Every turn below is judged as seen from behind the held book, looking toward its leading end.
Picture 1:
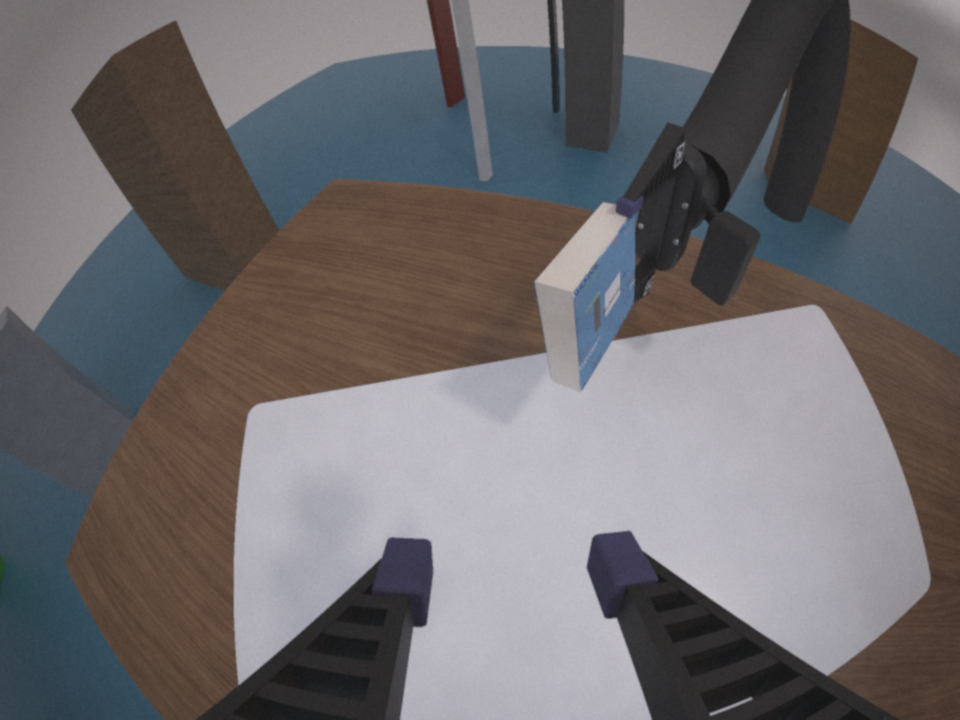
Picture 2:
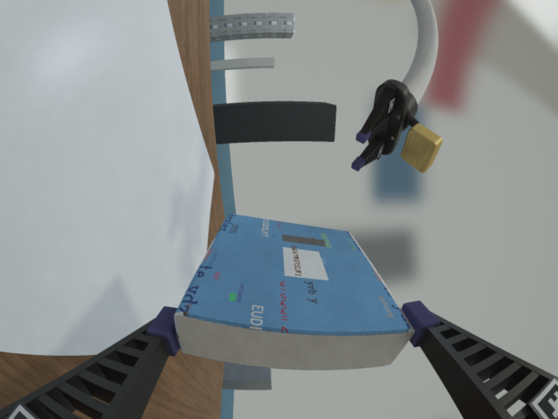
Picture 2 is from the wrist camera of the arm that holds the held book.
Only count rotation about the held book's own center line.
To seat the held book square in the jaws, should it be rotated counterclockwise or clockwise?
Counterclockwise
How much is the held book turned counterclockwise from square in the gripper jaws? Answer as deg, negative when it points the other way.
-9
